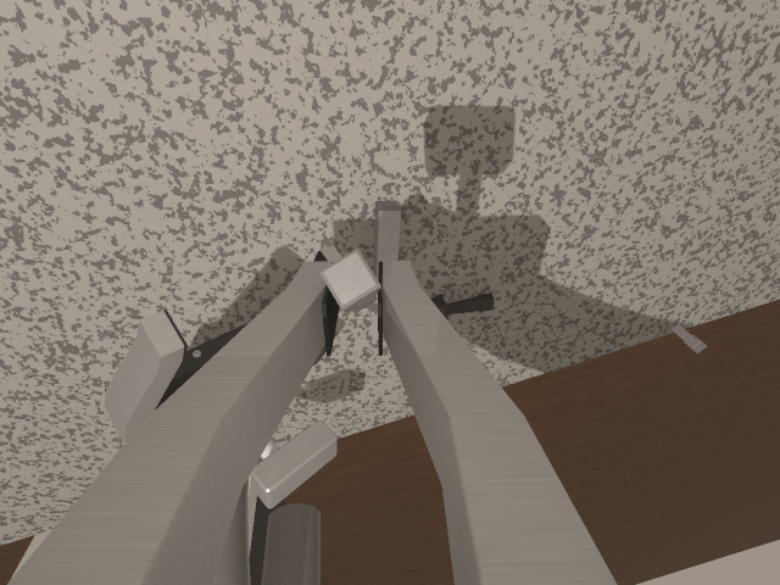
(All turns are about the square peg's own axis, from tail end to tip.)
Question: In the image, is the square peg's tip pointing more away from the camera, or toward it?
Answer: away
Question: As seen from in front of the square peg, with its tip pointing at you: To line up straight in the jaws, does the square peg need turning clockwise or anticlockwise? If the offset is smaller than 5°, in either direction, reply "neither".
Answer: anticlockwise
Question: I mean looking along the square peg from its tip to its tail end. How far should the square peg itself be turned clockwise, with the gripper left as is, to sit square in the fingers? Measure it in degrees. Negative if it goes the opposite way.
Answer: -31.1
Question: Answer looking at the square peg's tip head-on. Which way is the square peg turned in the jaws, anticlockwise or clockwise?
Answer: clockwise
